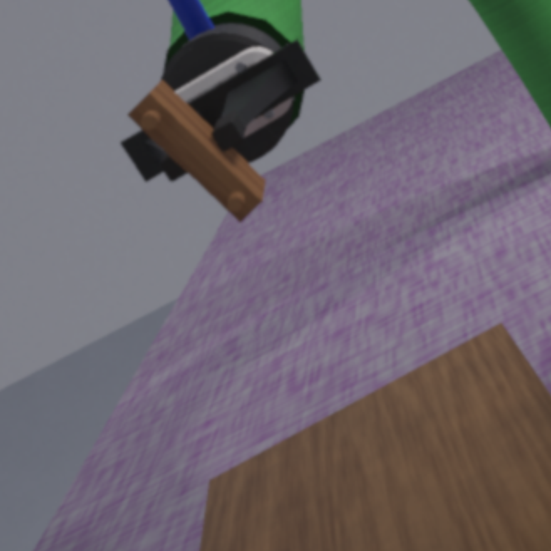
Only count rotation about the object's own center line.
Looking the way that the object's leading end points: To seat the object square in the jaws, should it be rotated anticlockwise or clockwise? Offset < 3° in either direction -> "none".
anticlockwise
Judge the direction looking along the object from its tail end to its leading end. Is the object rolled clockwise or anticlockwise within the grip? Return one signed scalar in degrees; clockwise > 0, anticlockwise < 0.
14
